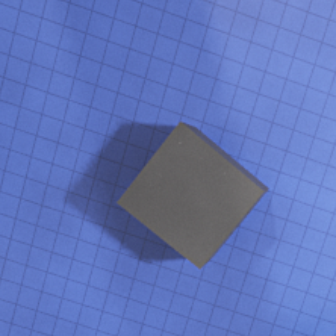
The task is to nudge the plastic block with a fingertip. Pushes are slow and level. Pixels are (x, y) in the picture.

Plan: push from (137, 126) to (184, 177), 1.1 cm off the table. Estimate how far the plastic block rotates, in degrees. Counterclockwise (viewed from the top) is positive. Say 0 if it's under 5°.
0
